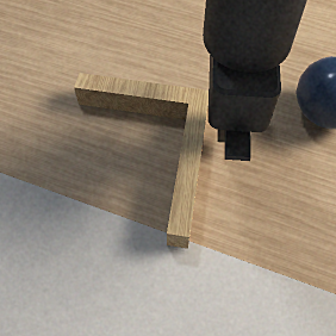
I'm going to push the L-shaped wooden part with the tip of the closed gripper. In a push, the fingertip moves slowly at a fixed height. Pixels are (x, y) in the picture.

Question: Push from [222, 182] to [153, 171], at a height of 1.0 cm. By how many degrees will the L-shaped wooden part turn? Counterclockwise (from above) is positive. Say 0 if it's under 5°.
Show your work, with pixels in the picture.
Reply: In the picture, it goes mostly left.
The center of mass is at [163, 132].
The push's line passes below the center of mass.
Pushing left, below the center of mass, turns it clockwise.
Answer: -23
